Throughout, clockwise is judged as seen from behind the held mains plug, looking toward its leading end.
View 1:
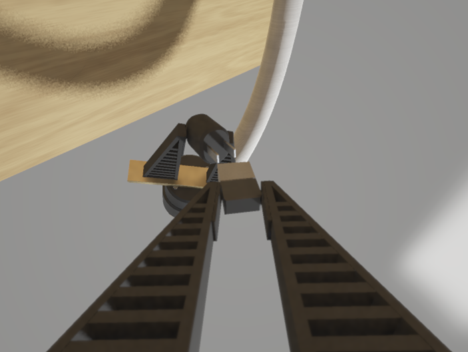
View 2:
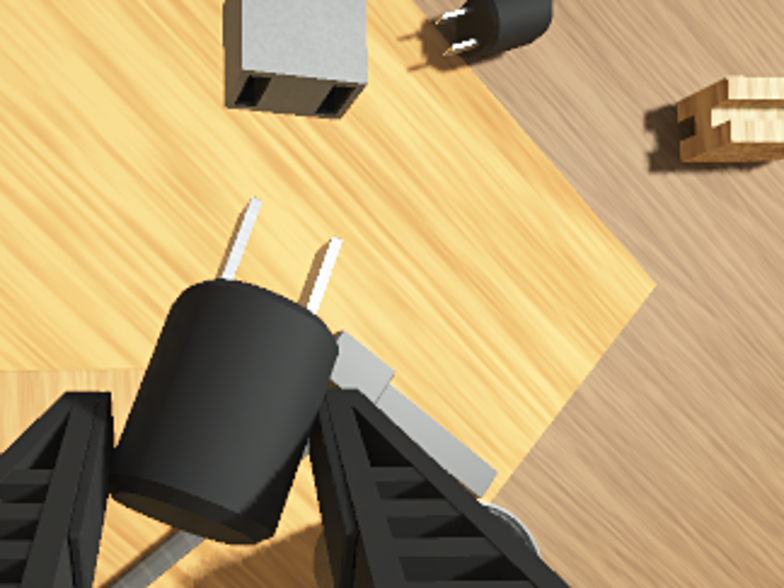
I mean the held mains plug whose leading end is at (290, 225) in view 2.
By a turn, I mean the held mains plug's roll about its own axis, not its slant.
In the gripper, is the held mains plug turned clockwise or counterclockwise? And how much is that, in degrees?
clockwise, 16 degrees
